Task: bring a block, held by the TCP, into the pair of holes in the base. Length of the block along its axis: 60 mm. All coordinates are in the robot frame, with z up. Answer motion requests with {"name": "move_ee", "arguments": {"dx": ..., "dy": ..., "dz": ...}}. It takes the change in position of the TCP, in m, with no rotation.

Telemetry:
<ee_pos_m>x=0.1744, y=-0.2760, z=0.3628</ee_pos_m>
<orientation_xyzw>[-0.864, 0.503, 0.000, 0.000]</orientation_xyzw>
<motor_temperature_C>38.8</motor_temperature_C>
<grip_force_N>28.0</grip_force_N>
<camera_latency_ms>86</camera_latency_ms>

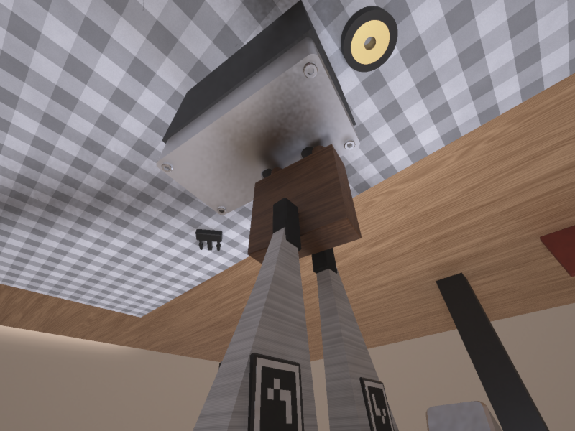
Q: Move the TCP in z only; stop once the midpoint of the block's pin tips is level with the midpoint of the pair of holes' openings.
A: {"name": "move_ee", "arguments": {"dx": 0.0000, "dy": 0.0000, "dz": -0.0015}}
